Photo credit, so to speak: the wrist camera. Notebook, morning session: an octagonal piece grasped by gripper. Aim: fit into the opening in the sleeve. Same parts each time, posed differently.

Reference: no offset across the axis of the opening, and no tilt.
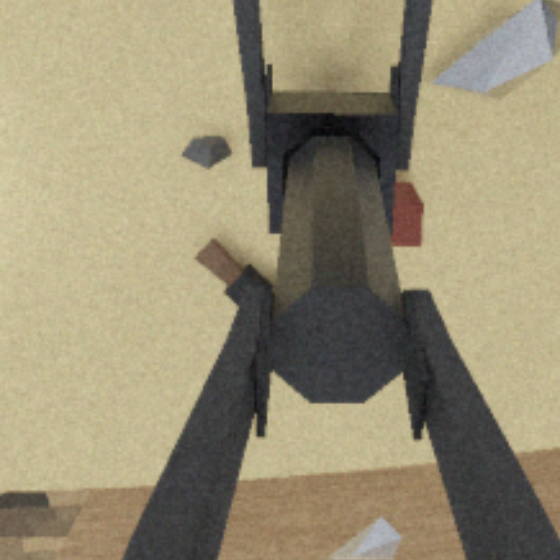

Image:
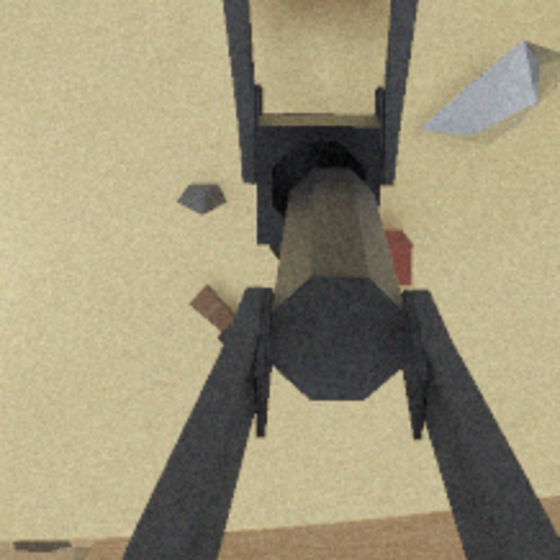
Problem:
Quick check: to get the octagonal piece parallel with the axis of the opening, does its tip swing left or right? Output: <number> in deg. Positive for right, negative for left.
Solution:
0
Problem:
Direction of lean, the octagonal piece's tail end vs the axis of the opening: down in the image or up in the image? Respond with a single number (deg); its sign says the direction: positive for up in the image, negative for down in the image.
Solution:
0
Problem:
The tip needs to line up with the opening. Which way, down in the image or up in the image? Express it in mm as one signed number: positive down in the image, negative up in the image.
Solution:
-5.5
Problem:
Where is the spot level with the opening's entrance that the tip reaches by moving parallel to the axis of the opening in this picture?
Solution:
[331, 202]

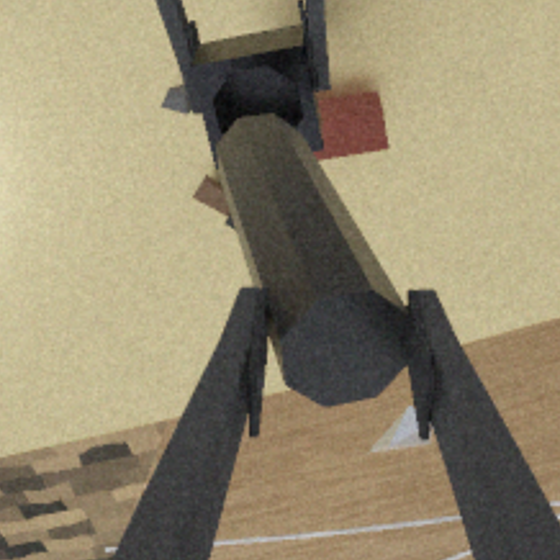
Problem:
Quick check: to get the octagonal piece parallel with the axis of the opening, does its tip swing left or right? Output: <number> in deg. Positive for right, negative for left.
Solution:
12
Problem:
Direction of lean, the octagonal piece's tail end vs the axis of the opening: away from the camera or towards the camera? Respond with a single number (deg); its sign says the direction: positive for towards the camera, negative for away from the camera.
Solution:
3
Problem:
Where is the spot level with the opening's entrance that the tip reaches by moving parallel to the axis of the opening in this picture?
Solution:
[265, 108]

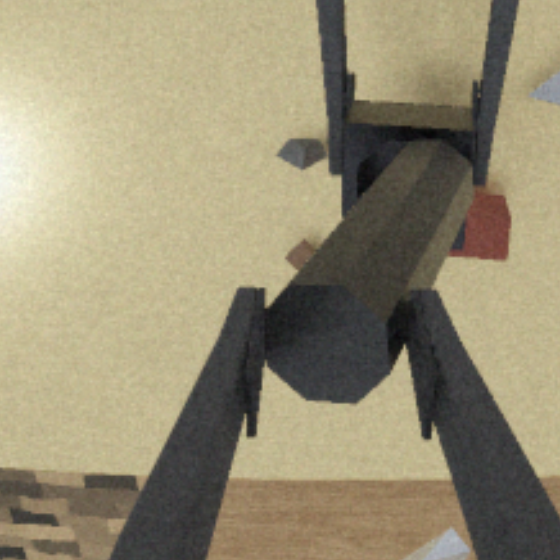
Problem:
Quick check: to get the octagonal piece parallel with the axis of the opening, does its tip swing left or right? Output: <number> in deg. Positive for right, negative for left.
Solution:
-10
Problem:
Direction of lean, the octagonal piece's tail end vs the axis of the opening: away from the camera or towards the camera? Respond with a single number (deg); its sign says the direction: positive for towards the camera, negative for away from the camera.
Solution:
-1
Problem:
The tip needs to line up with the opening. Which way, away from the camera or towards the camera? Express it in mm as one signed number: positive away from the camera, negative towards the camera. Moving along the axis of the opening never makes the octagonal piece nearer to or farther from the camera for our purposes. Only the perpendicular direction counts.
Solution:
4.5
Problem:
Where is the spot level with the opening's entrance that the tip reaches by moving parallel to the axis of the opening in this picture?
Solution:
[431, 178]

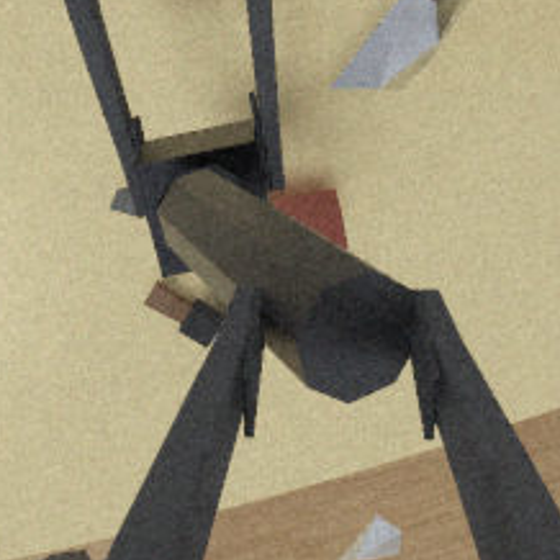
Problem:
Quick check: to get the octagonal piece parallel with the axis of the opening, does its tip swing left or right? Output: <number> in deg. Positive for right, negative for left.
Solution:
19
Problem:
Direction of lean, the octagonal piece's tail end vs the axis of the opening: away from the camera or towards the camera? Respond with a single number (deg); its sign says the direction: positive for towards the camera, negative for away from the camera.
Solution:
9
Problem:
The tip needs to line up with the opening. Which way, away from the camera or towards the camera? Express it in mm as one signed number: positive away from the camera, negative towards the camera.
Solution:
4.4
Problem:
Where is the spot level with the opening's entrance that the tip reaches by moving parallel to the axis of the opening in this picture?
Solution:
[204, 198]

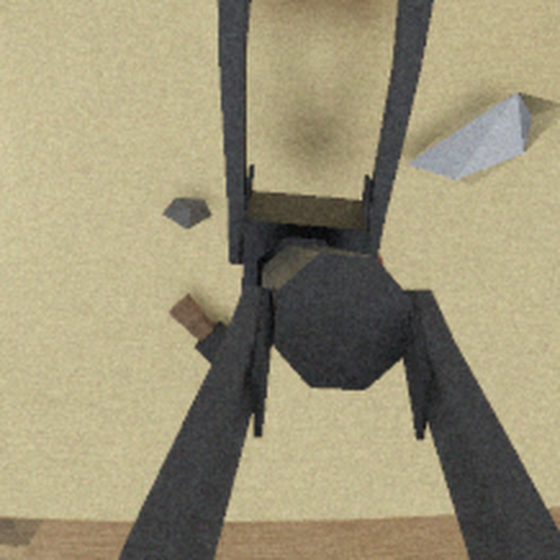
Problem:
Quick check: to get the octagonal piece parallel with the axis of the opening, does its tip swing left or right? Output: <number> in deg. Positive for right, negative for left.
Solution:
4
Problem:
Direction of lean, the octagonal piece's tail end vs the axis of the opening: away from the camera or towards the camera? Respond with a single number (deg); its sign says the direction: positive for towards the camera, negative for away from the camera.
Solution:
21
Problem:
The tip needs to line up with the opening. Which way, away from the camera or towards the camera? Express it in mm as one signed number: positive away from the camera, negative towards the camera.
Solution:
4.6
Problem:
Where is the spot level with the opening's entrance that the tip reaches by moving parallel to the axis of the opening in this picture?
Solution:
[303, 268]

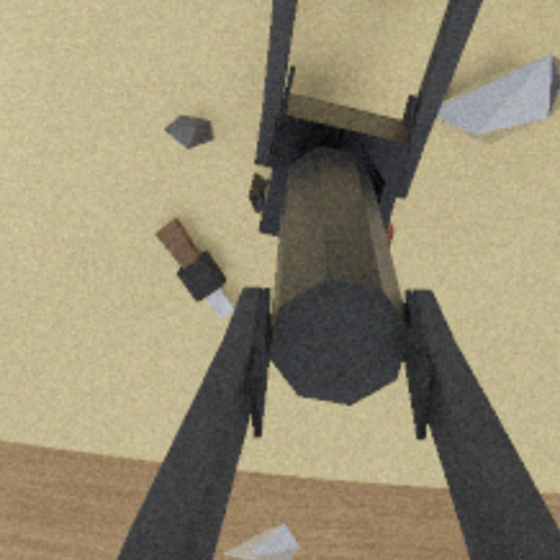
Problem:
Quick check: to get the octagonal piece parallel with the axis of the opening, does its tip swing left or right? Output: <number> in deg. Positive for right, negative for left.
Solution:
1
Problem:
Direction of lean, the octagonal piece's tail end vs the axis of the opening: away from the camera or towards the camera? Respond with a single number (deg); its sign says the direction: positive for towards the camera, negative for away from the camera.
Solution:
3
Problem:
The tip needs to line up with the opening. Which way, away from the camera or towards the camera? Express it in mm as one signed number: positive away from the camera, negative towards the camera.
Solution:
0.5
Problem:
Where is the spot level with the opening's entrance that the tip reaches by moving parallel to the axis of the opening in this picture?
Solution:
[327, 188]

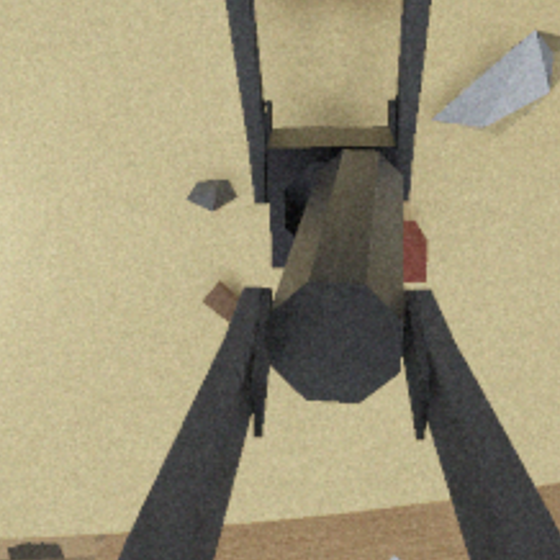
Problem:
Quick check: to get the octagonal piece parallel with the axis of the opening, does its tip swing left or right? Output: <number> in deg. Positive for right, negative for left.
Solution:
-5
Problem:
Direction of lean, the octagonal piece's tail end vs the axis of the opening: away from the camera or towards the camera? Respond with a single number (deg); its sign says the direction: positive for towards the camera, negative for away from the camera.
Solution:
0
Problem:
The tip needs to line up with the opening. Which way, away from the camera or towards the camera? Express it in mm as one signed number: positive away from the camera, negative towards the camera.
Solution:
5.5
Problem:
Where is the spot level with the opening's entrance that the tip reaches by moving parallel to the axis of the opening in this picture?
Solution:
[359, 189]
